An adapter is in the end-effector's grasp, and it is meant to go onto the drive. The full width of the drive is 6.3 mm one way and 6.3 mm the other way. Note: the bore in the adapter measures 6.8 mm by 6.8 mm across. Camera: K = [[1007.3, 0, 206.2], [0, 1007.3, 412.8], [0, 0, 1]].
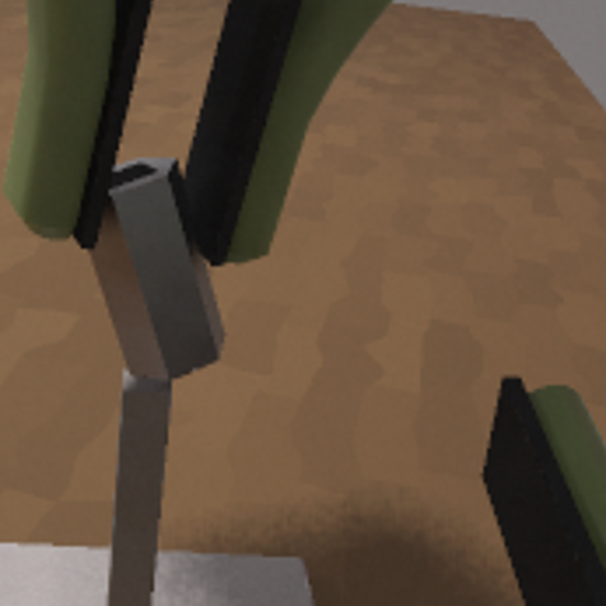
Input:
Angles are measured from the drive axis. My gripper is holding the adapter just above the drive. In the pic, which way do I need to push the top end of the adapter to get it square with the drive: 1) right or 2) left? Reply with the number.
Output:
1
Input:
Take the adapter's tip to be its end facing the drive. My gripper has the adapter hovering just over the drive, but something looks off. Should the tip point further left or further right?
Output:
Further left.
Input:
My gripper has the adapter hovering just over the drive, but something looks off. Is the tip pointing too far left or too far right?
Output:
Too far right.
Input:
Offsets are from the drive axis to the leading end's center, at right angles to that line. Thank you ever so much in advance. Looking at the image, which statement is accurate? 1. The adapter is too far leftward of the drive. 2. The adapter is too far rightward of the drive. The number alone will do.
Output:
2
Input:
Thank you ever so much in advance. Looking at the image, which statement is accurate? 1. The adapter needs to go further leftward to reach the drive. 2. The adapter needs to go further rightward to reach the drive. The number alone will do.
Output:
1
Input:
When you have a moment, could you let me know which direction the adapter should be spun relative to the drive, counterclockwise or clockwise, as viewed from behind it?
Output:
Clockwise
